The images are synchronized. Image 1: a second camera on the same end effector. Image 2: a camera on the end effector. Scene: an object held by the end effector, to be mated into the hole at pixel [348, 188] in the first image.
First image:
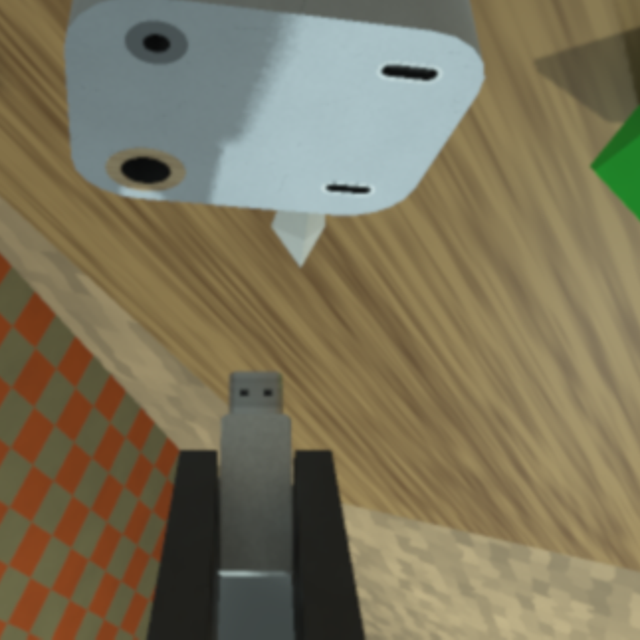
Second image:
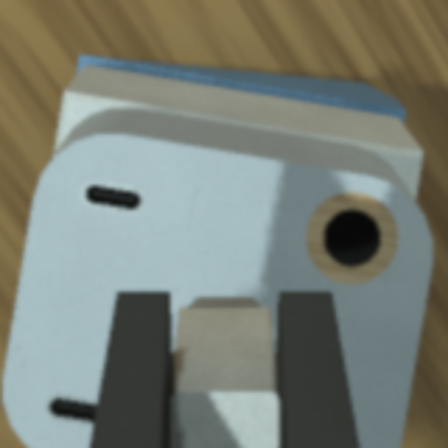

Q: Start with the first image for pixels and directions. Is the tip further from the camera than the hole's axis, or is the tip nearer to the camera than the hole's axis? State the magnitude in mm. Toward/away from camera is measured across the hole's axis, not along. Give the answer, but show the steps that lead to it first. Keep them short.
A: The first image: tip at (255, 373), hole at (348, 188)
The second image: tip at (224, 306), hole at (113, 197)
Let g be the gap along the axis, d the offset away from the first image's camera, and s the offset to the right in the first image
s ≈ -16.8 mm
In the first image it looks 27.6 mm out along the axis: 0.86 g + 0.52 d + 0.04 s = 27.6
In the second image it looks 7.5 mm out along the axis: 0.3 g - 0.87 d + 0.39 s = 7.5
Solving: g = 35.3 mm, d = -4.0 mm
Answer: 4.0 mm nearer

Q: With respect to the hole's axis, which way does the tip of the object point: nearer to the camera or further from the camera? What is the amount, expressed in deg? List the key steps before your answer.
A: Tip at (255, 373)
20 mm back along its center line: (255, 513)
If it were straight, that would be at (255, 513)
The difference has a component of 0.0 px further from the camera
At about 1.22 px/mm, that's 0.0 / 1.22 = 0.0 mm
Its tail end leans asin(0.0 / 20) = 0° that way
Answer: 0°

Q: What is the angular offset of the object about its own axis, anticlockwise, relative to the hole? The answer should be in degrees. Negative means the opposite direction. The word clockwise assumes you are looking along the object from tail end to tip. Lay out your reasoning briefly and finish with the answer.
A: Across its tip, its midline runs from (229, 373) to (282, 373)
Matched to the hole, that would run from (229, 372) to (281, 375)
So it's rolled about 10° anticlockwise
Answer: 10

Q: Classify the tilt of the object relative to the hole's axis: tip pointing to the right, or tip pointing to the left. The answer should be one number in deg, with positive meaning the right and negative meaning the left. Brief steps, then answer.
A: Tip at (255, 373)
20 mm back along its center line: (255, 513)
If it were straight, that would be at (255, 513)
The difference has a component of 0.0 px to the right
At about 7.07 px/mm, that's 0.0 / 7.07 = 0.0 mm
Its tail end leans asin(0.0 / 20) = 0° that way
Answer: 0

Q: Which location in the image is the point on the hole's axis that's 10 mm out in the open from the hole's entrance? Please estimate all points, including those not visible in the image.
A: (352, 237)

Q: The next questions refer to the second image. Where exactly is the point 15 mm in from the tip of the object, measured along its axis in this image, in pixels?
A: (224, 363)

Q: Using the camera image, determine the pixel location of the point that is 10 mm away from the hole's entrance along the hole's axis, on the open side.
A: (105, 217)

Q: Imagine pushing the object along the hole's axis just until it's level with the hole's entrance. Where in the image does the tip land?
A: (224, 214)

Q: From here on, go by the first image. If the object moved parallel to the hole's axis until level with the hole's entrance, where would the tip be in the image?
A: (255, 181)
